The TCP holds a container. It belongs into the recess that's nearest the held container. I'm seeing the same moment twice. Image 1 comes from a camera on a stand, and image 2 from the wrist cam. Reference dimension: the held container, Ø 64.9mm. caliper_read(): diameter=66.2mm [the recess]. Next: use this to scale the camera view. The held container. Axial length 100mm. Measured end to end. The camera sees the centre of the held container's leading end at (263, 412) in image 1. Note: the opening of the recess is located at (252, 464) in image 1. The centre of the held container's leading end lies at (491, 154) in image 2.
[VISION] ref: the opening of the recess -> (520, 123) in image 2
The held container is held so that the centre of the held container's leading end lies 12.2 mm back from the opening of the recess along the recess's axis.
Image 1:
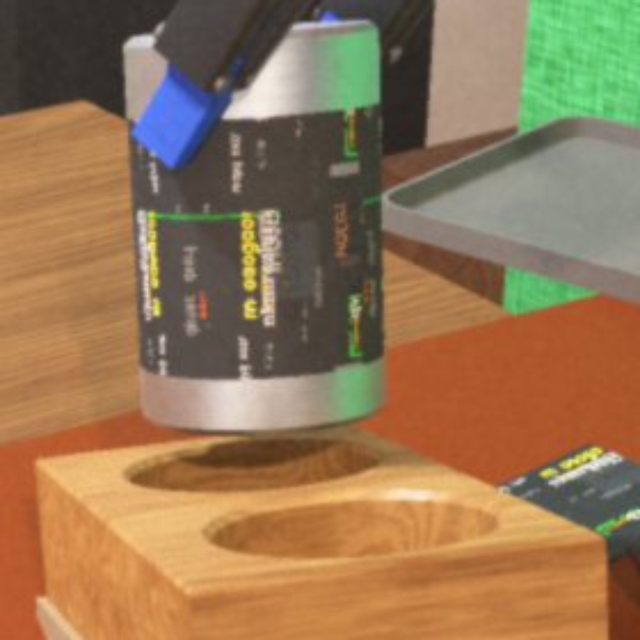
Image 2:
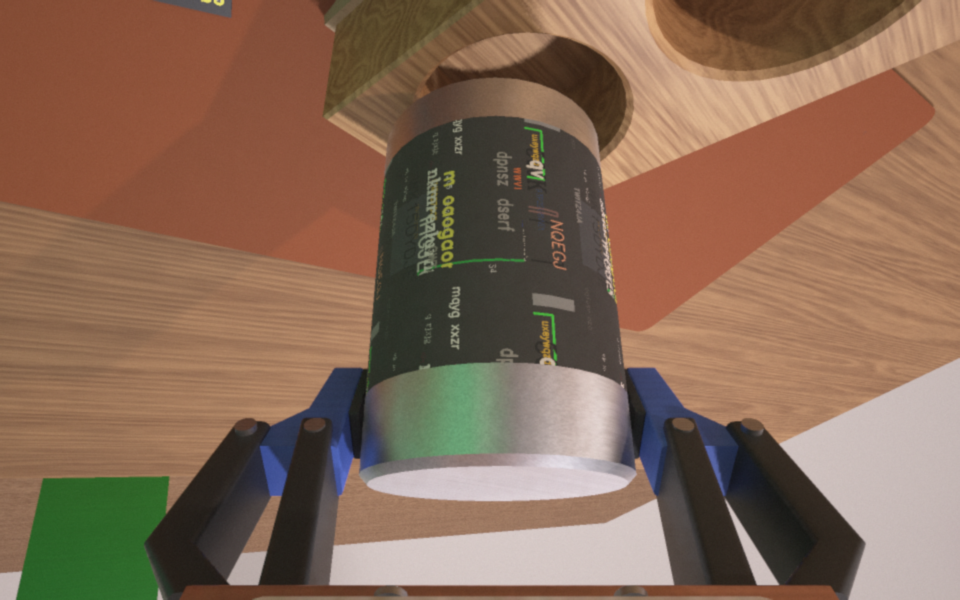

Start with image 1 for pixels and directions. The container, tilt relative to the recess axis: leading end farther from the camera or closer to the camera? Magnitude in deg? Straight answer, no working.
Farther, 1 deg
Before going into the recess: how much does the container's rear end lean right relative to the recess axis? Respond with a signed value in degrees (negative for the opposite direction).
1
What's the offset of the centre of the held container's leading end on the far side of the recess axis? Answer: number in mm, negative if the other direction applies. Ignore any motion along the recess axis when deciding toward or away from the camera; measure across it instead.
8.5
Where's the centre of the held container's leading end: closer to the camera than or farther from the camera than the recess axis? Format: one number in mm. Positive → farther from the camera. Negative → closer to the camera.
8.5
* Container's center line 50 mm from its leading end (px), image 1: (256, 225)
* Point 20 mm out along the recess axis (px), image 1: (248, 390)
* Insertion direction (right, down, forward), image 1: [0.09, 0.96, 0.26]
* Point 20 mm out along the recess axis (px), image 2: (522, 175)
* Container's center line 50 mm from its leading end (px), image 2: (494, 299)
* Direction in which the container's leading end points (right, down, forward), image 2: [0.00, -0.91, 0.42]
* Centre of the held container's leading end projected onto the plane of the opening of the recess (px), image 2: (492, 123)
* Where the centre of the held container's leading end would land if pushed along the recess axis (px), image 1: (266, 457)
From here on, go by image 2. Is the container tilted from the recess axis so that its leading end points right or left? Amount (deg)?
Left, 1 deg
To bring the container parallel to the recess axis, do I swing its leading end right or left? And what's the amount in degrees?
Right, 1 deg
